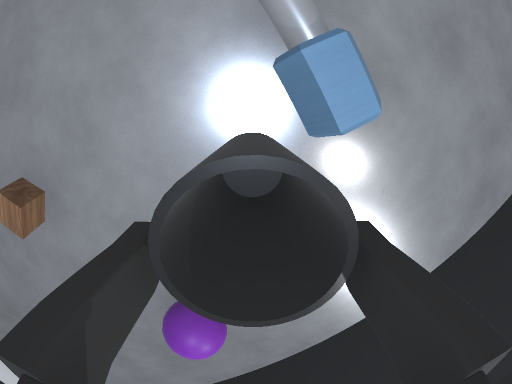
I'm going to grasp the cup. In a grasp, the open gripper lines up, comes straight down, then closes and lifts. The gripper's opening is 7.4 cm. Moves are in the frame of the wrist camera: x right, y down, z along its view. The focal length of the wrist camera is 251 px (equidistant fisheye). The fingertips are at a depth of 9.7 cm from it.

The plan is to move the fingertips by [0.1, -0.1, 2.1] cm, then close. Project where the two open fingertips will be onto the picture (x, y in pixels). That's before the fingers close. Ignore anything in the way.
[178, 235] and [330, 234]

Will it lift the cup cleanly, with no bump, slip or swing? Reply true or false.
true

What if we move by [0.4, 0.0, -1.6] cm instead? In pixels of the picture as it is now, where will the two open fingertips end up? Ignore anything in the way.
[154, 255] and [365, 253]
